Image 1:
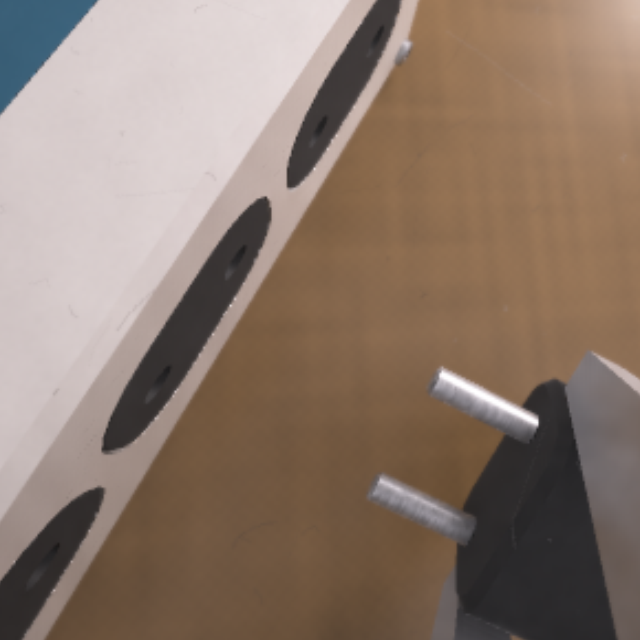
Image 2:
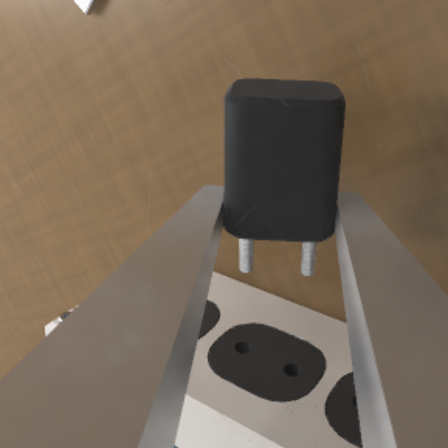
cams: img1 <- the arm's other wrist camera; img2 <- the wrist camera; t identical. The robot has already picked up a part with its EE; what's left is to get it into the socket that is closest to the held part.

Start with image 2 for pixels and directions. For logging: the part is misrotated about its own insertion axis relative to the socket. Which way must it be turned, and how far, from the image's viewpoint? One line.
clockwise 29 degrees
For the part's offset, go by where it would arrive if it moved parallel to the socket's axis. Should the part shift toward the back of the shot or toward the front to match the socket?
Toward the front
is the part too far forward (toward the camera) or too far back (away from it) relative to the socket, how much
too far back, 1.0 mm
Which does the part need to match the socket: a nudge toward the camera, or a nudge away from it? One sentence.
It needs a nudge toward the camera.
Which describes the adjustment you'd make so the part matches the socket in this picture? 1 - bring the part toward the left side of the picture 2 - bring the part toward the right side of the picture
1
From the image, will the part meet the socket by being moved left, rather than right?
Yes
